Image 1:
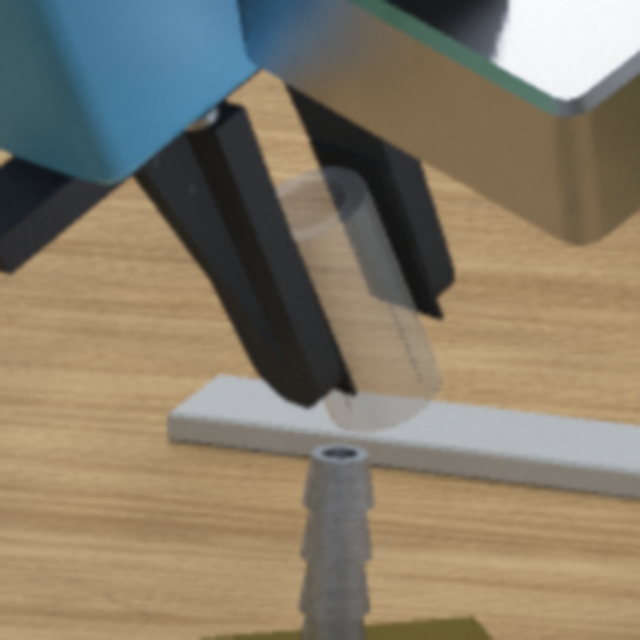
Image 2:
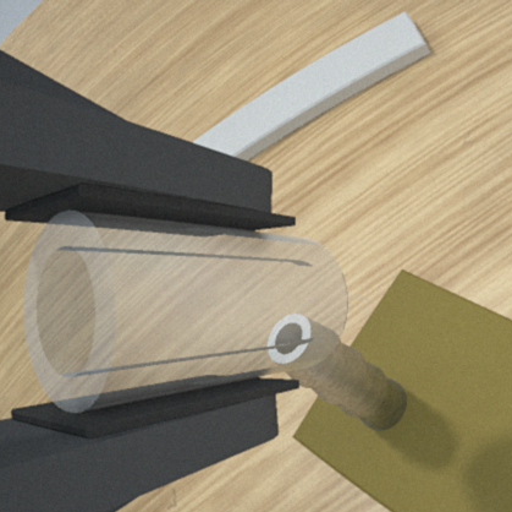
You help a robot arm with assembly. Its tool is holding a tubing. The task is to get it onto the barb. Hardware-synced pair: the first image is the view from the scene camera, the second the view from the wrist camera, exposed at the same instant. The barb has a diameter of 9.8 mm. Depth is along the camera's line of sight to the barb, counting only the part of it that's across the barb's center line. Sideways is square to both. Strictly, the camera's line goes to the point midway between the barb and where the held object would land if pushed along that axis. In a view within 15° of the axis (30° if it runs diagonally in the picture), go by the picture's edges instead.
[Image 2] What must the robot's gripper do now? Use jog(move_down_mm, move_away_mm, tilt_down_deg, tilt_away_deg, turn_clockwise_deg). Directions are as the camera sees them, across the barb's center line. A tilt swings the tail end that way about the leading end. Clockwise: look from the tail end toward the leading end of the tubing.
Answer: jog(4.2, 7.5, -24, 15, 0)
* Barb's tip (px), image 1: (340, 453)
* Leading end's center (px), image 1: (385, 394)
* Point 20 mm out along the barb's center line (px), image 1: (345, 309)
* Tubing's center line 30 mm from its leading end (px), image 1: (313, 217)
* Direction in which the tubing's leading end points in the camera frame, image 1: [0.27, 0.83, 0.49]
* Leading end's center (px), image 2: (295, 302)
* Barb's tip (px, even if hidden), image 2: (288, 338)
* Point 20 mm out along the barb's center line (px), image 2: (195, 267)
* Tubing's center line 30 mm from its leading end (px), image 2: (84, 311)
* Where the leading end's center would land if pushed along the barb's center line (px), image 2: (338, 337)
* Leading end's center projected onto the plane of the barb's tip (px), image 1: (382, 468)
